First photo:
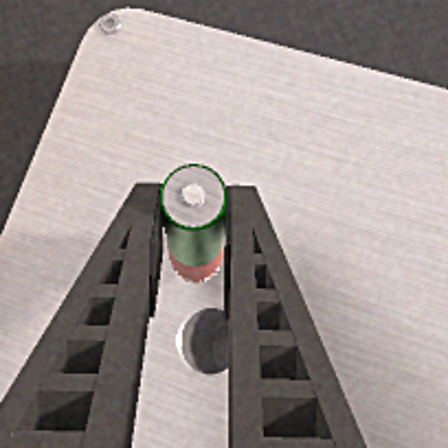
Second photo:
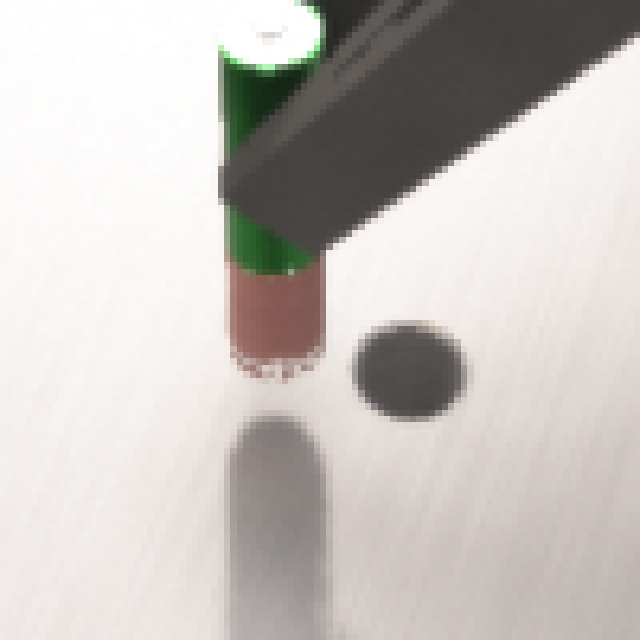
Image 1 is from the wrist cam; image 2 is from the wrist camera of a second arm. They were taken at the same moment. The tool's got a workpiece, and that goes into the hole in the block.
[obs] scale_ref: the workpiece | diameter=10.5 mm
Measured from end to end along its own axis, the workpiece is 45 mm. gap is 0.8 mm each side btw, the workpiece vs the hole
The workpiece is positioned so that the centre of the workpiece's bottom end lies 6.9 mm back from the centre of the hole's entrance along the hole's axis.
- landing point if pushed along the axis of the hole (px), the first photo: (204, 260)

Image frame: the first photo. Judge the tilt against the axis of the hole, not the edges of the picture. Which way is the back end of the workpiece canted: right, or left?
It's canted right.

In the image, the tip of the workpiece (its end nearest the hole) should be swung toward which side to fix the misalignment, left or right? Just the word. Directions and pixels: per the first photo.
right
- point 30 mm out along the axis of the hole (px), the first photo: (167, 327)
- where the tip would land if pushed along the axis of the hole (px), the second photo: (274, 380)
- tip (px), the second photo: (277, 347)
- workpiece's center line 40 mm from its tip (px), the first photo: (193, 202)

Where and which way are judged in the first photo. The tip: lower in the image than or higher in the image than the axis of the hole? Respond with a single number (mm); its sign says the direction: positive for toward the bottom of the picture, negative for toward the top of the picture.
-15

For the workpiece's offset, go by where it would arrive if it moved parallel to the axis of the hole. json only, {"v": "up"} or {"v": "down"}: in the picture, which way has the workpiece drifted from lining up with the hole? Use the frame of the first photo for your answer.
{"v": "up"}
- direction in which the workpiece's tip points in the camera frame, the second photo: [0.07, 0.66, 0.75]
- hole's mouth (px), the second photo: (410, 370)
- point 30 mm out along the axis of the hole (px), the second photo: (434, 221)
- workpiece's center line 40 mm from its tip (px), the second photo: (269, 62)
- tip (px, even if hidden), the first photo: (196, 255)

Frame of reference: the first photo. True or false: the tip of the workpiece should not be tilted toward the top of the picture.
False
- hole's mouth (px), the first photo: (210, 340)
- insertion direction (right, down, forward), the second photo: [0.01, 0.46, 0.89]

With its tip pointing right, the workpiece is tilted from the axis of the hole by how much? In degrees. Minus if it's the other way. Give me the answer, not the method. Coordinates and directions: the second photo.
5

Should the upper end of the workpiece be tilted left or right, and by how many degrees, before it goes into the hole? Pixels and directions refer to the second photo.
Right, 5 degrees
